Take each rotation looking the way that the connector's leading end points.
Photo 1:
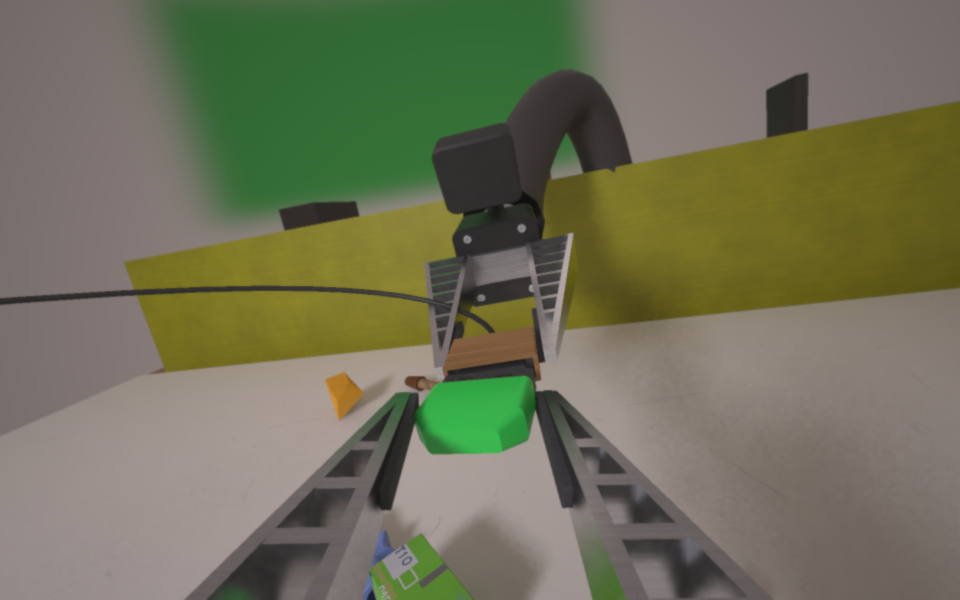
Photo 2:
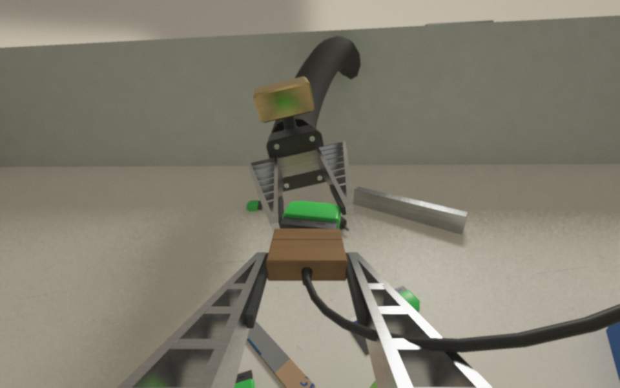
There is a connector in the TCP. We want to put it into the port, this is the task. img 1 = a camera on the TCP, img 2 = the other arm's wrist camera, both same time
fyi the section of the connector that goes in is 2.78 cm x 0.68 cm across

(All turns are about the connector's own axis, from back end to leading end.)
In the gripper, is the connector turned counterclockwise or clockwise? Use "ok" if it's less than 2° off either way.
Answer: counterclockwise

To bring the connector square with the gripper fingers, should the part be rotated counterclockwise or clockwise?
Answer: clockwise
